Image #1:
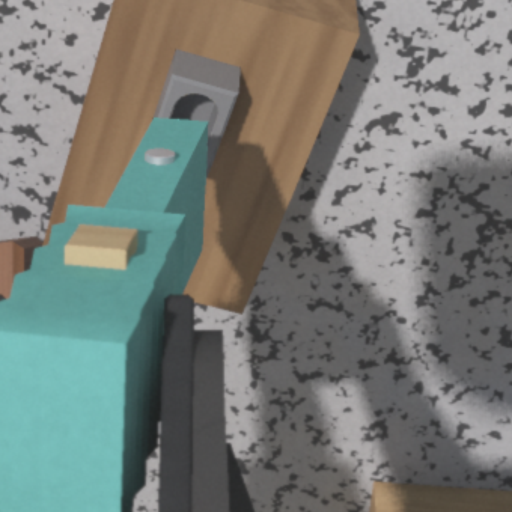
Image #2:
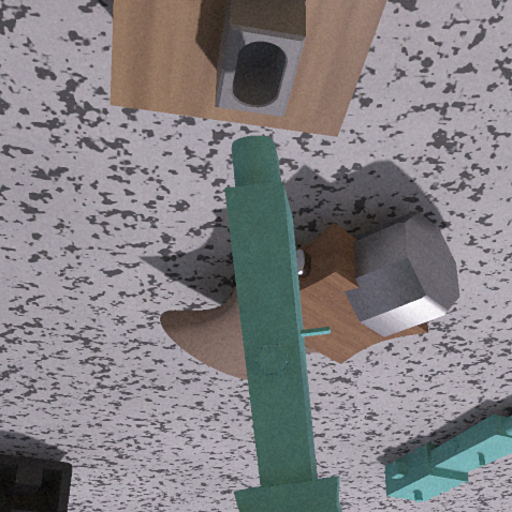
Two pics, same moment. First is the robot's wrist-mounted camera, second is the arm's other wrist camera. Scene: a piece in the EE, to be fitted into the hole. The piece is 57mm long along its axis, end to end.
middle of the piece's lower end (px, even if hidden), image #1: [186, 167]
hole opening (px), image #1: [189, 129]
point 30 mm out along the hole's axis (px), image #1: [166, 310]
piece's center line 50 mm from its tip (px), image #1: [79, 384]
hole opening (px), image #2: [258, 75]
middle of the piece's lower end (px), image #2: [255, 150]
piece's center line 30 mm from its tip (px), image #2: [285, 433]
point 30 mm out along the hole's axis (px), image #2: [253, 313]
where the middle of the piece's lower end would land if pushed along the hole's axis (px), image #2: [256, 85]
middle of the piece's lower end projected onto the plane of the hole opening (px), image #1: [192, 119]
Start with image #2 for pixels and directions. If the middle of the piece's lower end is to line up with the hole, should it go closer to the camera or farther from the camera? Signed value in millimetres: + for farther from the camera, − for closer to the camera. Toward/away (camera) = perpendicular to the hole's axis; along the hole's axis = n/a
-1.5
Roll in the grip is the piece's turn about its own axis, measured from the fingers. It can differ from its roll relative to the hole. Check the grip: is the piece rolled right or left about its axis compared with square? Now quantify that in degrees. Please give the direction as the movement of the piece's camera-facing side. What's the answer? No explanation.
right, 2°
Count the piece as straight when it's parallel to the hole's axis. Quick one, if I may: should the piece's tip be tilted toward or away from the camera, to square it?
Away
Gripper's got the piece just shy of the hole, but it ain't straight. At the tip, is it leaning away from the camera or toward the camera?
Toward
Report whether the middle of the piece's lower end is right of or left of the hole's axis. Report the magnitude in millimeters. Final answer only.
left, 0.2 mm
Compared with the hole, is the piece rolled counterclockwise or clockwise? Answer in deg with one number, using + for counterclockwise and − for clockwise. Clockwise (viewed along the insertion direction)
16
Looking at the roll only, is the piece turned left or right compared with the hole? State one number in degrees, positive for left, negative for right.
16
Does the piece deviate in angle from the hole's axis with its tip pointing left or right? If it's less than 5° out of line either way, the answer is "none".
left
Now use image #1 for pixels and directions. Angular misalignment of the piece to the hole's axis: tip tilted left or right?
right
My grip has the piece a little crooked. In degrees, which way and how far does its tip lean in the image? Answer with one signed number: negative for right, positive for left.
-6°
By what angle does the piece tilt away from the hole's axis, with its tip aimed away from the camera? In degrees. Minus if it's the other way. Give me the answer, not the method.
19
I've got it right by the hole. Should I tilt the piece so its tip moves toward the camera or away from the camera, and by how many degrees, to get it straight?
Tip toward the camera, 19°
